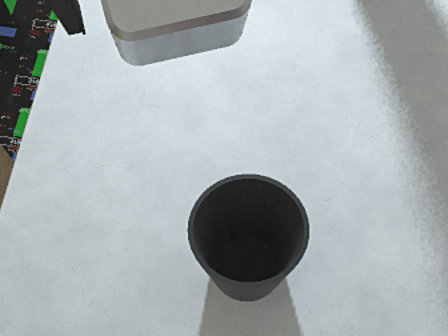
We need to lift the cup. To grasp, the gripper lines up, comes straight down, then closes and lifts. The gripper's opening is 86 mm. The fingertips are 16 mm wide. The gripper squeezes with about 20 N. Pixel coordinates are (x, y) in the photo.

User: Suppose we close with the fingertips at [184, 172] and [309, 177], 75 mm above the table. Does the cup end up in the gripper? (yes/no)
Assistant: no
